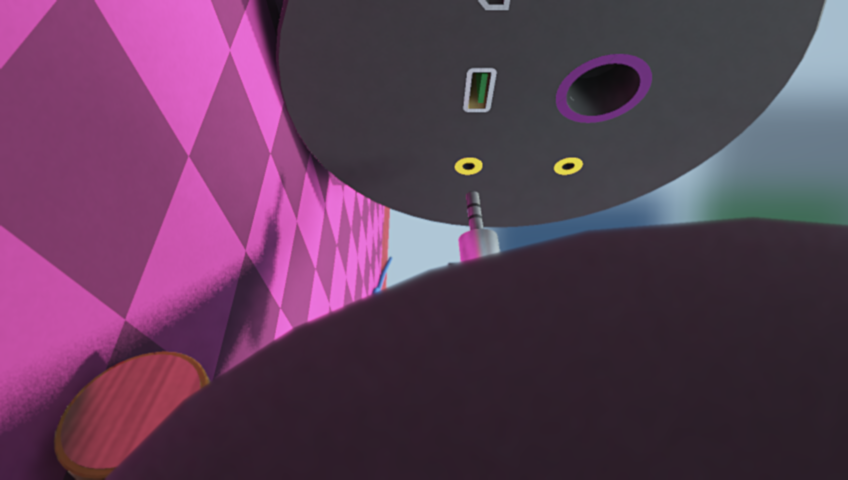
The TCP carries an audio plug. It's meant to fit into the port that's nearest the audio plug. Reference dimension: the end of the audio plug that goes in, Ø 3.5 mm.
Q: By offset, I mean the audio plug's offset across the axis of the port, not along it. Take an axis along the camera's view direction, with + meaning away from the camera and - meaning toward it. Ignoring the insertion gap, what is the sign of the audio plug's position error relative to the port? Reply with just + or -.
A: -
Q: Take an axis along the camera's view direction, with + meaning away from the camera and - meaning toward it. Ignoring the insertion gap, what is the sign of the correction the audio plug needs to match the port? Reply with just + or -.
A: +
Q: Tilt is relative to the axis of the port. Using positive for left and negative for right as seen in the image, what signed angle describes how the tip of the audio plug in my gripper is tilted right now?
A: 3.2°
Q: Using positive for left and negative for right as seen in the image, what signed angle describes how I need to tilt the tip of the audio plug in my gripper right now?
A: -3.2°
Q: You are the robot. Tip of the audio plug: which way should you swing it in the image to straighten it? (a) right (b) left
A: a
